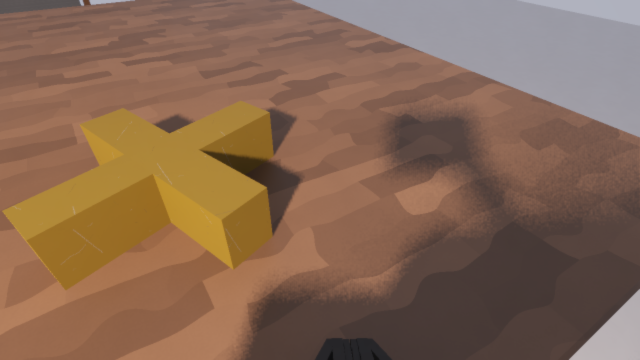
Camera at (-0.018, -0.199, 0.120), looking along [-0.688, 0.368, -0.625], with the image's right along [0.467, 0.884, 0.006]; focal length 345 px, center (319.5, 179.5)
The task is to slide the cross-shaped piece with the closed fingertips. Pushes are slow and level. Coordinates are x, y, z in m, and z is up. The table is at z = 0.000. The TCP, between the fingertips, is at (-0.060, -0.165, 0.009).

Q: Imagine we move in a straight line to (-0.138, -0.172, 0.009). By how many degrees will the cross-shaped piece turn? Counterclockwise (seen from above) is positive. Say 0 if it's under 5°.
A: 9

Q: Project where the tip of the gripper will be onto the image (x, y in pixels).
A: (249, 206)

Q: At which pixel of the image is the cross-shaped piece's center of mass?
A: (170, 177)
